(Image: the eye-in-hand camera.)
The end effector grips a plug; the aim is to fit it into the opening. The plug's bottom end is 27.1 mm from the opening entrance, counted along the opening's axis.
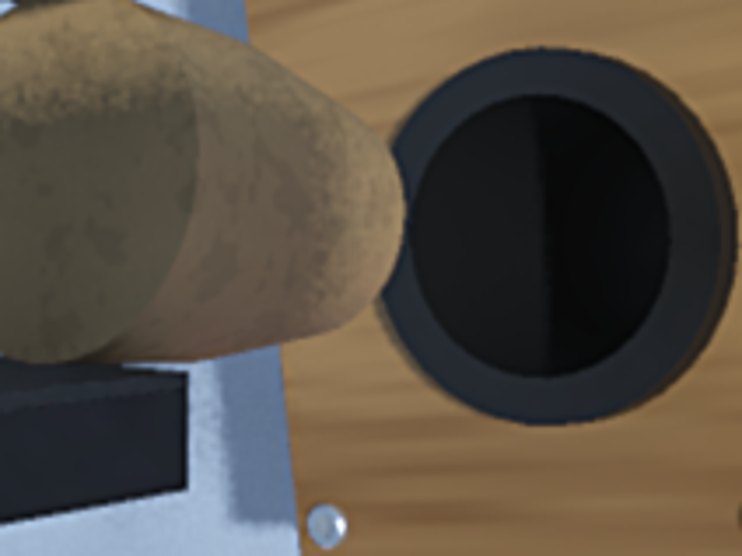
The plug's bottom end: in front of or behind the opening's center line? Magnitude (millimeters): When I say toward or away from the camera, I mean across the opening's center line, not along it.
Behind, 7 mm
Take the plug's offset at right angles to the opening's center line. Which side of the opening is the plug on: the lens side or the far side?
the far side
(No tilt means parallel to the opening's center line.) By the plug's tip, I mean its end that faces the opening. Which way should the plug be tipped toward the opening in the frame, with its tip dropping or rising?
rising
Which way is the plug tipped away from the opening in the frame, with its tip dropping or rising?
dropping
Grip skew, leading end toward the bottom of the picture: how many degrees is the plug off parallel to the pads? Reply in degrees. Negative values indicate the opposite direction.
7
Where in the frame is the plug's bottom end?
[301, 219]
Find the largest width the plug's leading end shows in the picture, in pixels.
235 px
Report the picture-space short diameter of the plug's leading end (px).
192 px
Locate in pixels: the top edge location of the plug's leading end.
[310, 103]
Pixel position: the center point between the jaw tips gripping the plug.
[100, 178]
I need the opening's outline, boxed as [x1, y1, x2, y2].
[409, 93, 671, 378]
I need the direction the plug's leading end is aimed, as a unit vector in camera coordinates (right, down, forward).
[0.71, 0.13, 0.69]
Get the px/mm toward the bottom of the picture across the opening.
10.7
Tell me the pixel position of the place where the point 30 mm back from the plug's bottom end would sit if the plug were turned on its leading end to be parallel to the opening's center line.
[59, 212]
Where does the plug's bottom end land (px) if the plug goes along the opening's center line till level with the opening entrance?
[469, 224]
